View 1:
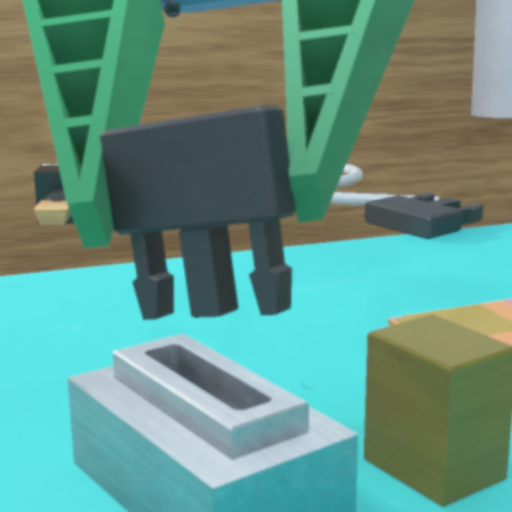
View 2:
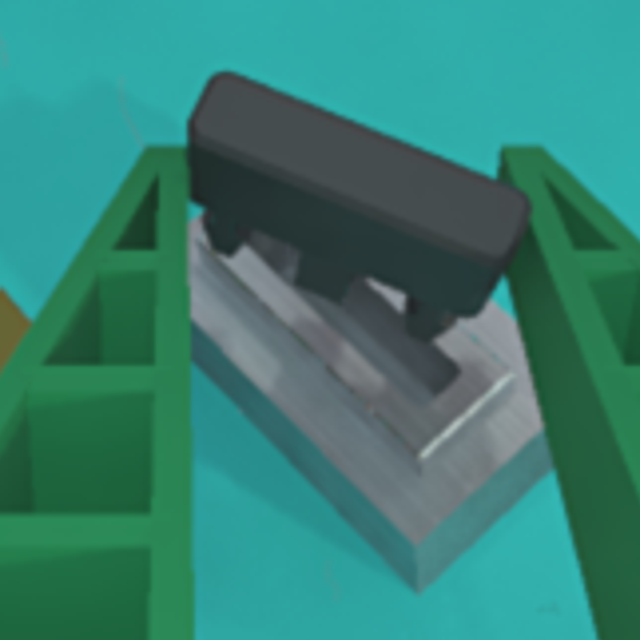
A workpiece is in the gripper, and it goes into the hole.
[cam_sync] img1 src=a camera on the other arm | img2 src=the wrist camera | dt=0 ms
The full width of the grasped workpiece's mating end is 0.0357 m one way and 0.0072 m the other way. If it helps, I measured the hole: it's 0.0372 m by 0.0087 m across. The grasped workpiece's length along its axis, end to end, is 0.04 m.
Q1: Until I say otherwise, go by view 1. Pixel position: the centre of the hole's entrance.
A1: [204, 374]

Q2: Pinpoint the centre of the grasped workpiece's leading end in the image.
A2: [215, 314]

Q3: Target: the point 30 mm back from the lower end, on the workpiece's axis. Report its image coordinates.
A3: [194, 167]

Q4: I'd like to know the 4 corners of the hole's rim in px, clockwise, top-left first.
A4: [141, 352], [176, 343], [275, 400], [238, 412]

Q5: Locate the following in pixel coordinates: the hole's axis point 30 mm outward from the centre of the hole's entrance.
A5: [200, 233]

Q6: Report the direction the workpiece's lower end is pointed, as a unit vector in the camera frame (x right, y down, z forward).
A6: [0.12, 0.98, 0.13]

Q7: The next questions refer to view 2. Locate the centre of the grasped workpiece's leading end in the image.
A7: [327, 273]

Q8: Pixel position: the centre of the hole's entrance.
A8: [348, 303]

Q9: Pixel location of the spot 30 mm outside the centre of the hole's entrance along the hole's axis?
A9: [335, 193]

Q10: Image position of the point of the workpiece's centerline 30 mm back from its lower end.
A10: [349, 193]

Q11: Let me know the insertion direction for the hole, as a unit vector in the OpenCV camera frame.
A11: [0.14, 0.58, 0.80]

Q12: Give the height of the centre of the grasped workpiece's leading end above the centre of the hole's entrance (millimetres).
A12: 12.5 mm

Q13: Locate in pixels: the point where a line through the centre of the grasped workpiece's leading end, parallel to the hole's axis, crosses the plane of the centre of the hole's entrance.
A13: [333, 315]

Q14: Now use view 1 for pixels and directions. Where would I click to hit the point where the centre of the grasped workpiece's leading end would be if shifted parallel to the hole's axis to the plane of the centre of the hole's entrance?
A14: [216, 371]

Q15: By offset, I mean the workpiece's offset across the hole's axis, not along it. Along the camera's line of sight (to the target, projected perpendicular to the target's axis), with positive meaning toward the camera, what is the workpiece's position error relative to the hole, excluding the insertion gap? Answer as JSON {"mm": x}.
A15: {"mm": -1.5}

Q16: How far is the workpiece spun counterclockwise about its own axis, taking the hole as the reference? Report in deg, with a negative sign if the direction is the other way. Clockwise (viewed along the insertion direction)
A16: 25

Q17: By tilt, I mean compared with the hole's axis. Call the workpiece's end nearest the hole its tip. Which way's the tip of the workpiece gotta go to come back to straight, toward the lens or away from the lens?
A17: Away

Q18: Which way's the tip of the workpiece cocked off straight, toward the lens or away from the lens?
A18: Toward

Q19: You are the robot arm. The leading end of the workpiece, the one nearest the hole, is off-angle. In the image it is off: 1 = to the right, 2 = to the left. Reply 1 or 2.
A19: 1

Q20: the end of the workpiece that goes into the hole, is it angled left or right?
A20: right

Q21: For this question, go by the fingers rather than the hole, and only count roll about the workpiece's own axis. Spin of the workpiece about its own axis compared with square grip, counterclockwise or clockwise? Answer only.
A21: clockwise
